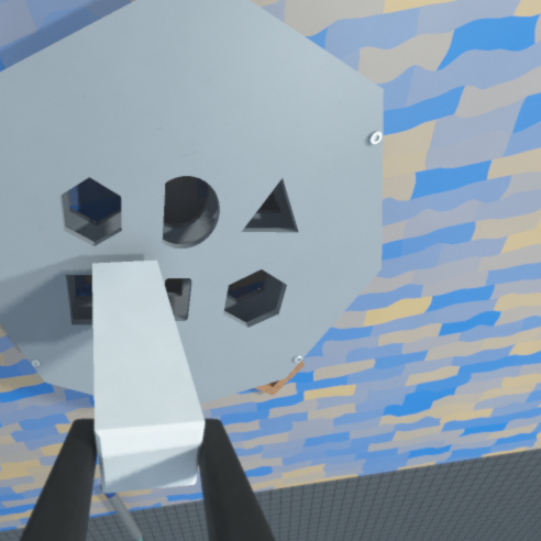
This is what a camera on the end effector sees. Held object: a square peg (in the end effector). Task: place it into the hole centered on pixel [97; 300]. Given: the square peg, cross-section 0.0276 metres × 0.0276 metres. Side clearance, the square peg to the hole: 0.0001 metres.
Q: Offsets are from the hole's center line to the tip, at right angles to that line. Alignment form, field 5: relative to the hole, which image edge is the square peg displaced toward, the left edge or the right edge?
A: Right edge

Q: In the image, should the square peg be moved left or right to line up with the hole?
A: Left

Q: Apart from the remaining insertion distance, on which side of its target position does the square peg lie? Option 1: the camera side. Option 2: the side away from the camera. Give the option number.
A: 1

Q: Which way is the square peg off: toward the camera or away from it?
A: Toward the camera, 13 mm.

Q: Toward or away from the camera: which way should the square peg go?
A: Away from the camera

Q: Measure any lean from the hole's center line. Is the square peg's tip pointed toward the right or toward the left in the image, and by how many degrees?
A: Toward the left, 4°

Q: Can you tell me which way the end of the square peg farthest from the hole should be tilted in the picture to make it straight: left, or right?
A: Left
